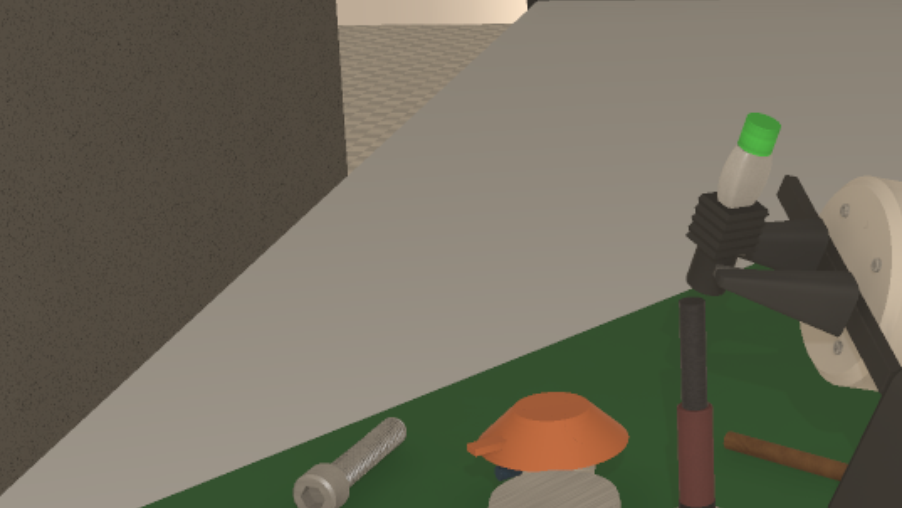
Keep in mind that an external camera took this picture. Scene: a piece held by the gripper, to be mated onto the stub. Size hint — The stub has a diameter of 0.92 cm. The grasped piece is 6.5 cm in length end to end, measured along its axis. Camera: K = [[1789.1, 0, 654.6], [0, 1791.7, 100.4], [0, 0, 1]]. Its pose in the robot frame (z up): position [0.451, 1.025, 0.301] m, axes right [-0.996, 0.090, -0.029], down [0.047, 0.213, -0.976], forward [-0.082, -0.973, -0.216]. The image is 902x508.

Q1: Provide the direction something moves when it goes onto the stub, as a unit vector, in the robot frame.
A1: [0.00, 0.00, -1.00]

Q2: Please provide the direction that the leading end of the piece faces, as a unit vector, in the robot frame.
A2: [0.30, -0.22, -0.93]

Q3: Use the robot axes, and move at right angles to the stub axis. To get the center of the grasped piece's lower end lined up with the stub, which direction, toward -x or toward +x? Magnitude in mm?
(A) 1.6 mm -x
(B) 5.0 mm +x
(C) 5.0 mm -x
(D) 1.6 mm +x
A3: B

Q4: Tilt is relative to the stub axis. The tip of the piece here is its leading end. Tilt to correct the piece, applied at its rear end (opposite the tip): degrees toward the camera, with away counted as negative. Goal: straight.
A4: -11°

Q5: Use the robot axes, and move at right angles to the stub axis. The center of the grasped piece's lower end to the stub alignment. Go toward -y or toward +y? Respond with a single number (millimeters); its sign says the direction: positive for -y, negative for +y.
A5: -1.0

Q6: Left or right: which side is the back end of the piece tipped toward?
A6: Right

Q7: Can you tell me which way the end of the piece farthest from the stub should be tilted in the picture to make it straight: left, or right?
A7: Left

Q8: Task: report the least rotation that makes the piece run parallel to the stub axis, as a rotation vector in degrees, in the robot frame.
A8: [13, 17, 0]

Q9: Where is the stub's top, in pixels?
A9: (692, 300)

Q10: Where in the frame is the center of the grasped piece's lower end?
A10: (705, 284)

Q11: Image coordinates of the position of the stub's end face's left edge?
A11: (678, 301)

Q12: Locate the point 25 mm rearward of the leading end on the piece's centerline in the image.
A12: (727, 223)

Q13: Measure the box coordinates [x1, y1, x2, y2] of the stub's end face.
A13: [678, 296, 705, 305]

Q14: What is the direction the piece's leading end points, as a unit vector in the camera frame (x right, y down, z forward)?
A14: [-0.29, 0.87, 0.39]

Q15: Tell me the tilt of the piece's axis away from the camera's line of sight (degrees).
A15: 62°

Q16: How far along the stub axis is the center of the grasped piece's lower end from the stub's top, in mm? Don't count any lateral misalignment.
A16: 5.3 mm

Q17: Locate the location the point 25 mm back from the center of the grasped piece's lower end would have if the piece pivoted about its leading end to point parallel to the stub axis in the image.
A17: (703, 215)

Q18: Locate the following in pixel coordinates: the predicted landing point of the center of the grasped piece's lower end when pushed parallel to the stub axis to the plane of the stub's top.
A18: (705, 299)
